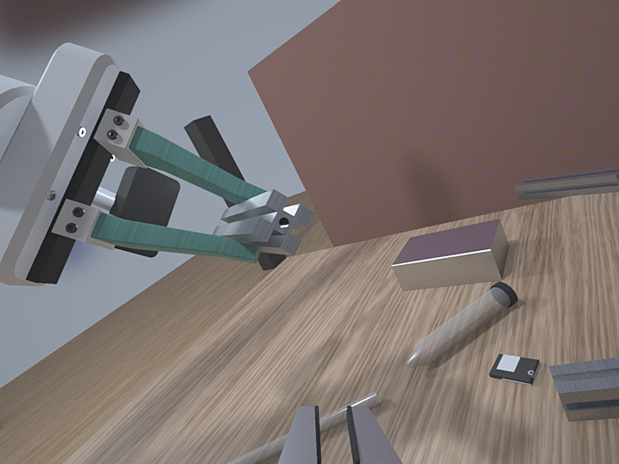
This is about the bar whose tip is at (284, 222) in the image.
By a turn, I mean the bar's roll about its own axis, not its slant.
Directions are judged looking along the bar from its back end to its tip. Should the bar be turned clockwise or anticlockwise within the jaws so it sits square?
Clockwise
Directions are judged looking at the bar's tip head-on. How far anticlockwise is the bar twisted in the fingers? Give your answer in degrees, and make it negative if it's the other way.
-7
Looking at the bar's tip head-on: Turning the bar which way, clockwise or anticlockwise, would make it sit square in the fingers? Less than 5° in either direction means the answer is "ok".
Anticlockwise
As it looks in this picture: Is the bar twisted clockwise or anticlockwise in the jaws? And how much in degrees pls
Clockwise, 7°
